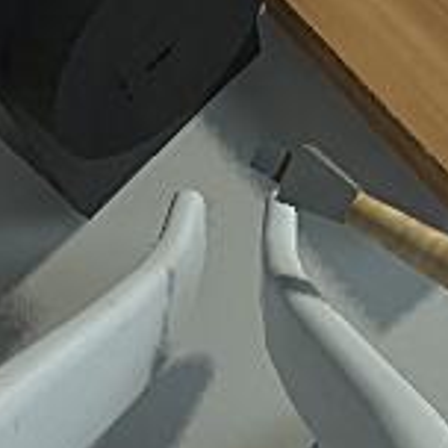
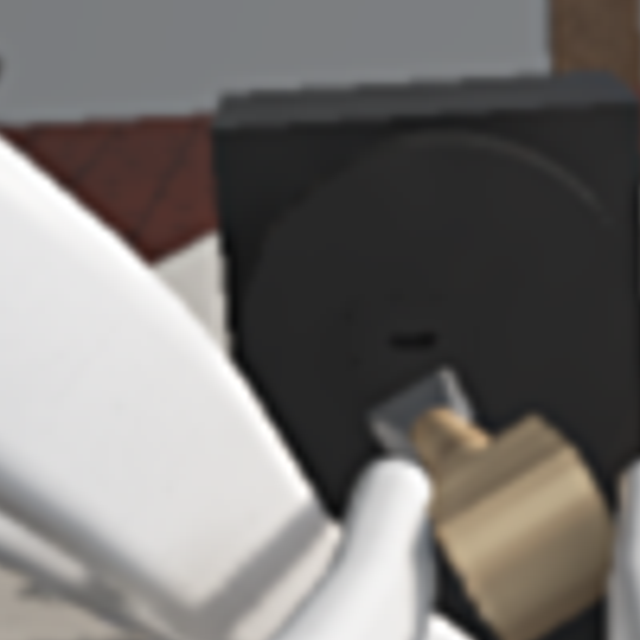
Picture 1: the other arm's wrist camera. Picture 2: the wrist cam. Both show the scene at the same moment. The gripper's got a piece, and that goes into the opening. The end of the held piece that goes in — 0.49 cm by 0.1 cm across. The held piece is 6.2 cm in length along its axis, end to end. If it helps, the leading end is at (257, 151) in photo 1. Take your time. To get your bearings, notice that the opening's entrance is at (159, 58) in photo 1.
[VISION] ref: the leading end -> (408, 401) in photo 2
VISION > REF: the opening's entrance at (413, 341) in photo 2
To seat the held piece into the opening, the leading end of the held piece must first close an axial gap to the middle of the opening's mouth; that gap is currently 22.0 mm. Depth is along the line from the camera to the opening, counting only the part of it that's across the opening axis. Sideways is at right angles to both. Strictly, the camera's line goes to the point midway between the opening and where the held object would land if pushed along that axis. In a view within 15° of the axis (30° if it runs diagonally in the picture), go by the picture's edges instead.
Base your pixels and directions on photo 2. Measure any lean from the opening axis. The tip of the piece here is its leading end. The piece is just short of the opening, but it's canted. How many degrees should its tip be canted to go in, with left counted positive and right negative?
-7.3°

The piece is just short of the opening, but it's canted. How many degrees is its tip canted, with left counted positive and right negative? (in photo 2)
+7.3°

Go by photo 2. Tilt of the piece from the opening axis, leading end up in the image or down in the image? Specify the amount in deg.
down, 5.2°

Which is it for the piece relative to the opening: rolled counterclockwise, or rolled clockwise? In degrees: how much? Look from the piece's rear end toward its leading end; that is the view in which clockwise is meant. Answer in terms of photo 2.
Can't tell exactly from this view: somewhere between 19.0° counterclockwise and 55.0° counterclockwise. I'd look again from closer, or from another side.
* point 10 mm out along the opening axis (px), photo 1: (205, 96)
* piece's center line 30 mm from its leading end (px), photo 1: (434, 254)
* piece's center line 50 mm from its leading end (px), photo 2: (507, 512)
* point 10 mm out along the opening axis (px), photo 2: (416, 364)
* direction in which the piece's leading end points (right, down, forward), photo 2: [-0.30, -0.08, 0.95]
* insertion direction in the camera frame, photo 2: [-0.18, -0.17, 0.97]
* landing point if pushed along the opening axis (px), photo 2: (401, 347)
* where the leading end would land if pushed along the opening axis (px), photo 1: (153, 66)

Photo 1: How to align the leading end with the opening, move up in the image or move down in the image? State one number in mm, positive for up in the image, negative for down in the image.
+1.5
